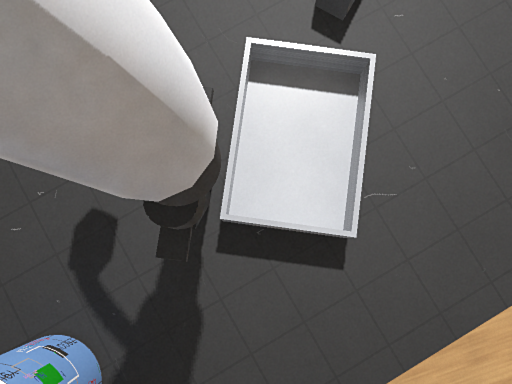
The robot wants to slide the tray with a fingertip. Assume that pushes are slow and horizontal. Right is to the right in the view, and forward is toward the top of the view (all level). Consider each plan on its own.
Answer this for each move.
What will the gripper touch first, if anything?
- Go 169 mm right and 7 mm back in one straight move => The tray
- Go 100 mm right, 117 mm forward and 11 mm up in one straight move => The tray
